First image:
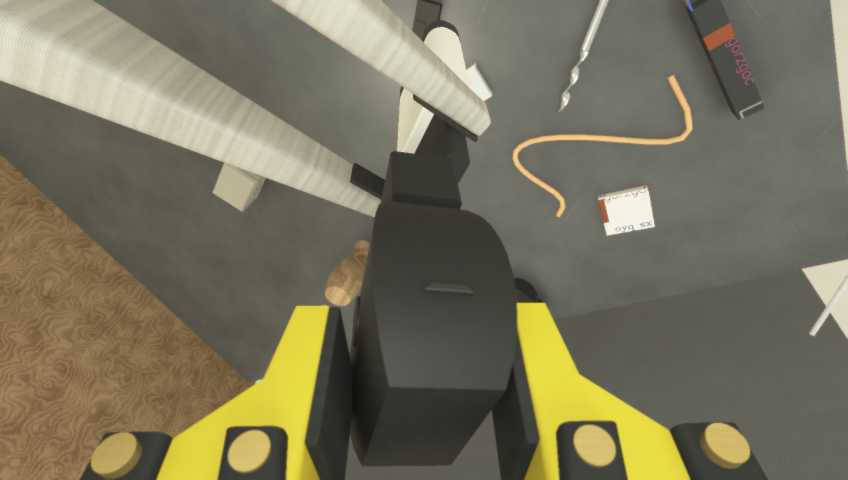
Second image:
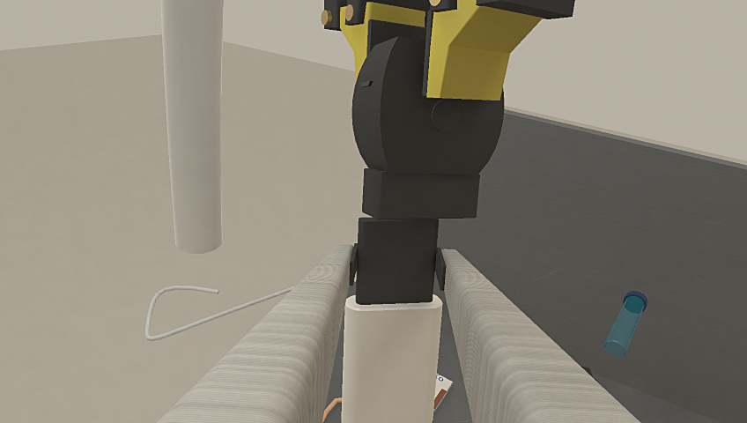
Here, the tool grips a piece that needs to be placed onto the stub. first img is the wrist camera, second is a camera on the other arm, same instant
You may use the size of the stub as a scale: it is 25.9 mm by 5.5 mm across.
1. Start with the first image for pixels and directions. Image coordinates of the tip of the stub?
[436, 198]

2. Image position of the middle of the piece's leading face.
[407, 214]

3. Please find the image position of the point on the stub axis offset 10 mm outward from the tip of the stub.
[437, 226]

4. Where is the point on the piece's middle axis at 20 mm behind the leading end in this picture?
[412, 281]

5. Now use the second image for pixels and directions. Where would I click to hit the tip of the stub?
[399, 219]

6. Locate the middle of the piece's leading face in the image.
[419, 215]

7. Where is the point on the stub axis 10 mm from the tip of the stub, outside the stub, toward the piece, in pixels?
[400, 188]

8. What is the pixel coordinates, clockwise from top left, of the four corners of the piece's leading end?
[360, 212], [454, 211], [477, 218], [377, 219]

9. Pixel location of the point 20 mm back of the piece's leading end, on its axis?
[424, 150]

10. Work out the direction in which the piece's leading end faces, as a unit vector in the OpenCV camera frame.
[-0.06, 0.99, 0.16]

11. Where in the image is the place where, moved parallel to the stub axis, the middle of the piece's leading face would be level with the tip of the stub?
[418, 223]

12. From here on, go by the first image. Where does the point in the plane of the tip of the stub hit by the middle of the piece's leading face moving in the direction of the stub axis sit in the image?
[407, 207]

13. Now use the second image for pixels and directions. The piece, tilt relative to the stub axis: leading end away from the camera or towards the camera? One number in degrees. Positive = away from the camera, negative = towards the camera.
-5

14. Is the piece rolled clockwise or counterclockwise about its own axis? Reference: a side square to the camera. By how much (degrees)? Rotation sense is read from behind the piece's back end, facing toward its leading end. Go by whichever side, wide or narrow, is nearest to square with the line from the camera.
29 degrees counterclockwise

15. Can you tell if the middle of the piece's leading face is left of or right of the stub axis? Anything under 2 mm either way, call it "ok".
Right

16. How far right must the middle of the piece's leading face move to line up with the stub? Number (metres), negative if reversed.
-0.006

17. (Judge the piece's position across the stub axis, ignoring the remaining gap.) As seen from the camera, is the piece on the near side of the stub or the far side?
near

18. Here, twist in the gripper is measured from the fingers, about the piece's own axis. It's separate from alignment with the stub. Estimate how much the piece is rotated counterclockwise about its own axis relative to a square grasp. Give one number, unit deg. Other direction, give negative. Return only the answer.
-13

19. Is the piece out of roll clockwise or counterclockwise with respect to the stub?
Counterclockwise
